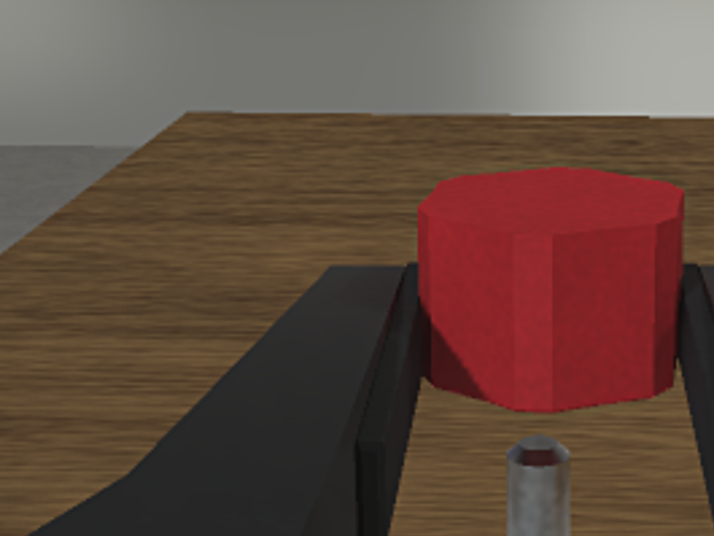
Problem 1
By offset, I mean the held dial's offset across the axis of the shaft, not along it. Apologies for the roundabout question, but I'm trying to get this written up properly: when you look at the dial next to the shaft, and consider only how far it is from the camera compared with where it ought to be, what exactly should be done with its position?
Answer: Move it farther from the camera
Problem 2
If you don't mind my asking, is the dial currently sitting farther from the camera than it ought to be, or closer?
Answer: closer
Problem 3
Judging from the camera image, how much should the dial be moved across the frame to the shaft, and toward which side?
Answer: 1 mm toward the left
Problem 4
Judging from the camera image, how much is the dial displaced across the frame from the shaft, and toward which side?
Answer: 1 mm toward the right
